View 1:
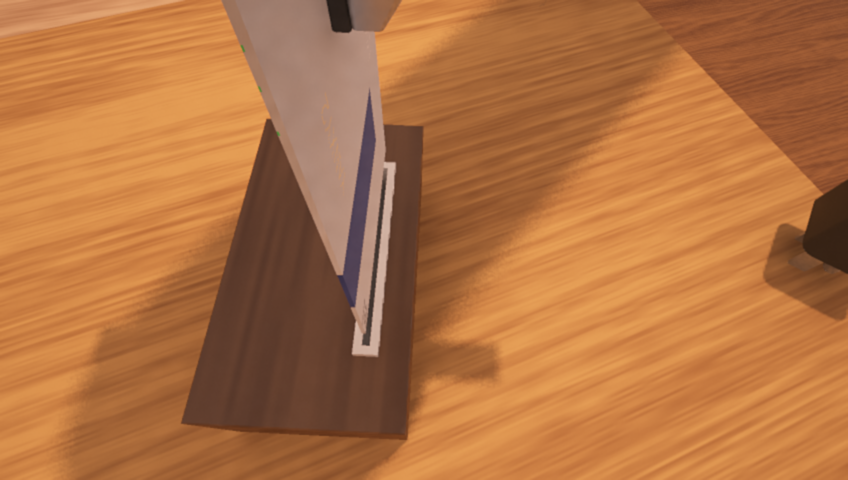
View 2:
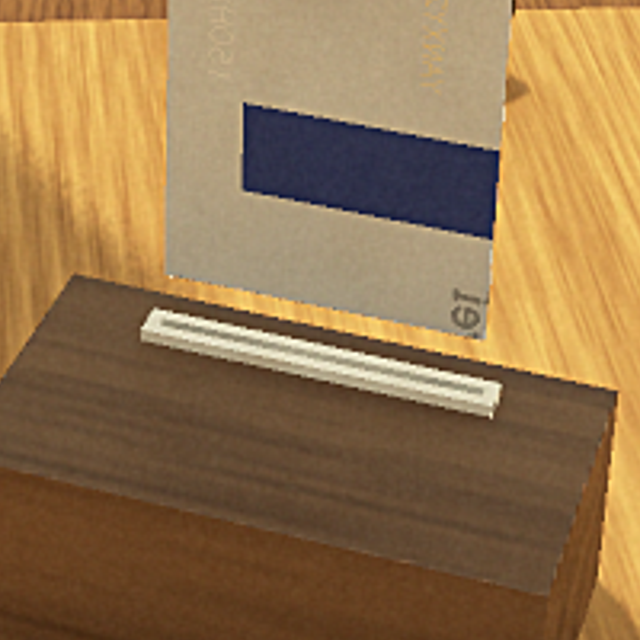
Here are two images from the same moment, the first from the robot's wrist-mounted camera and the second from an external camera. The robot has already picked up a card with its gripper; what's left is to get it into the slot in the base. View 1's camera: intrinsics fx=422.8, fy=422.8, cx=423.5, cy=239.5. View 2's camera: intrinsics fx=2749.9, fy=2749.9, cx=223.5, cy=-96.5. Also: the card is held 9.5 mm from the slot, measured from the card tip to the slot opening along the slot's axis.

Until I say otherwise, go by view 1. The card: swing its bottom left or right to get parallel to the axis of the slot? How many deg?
0°

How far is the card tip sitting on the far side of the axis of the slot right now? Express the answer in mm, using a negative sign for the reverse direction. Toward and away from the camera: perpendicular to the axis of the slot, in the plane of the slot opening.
-0.1

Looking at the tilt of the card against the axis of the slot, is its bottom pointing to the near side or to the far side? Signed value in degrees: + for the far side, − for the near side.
0

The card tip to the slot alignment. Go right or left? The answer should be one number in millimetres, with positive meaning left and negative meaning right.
0.4
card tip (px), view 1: [374, 231]
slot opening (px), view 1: [376, 247]
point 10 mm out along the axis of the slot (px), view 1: [373, 230]
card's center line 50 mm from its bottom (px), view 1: [348, 79]
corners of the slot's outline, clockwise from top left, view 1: [381, 168], [387, 168], [369, 344], [361, 344]
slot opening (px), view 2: [319, 356]
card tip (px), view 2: [322, 306]
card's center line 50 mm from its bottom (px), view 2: [335, 36]
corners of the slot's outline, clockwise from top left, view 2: [163, 318], [483, 388], [480, 395], [159, 325]
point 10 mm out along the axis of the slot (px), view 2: [321, 305]
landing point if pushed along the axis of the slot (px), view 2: [320, 354]
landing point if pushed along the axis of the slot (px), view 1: [377, 247]
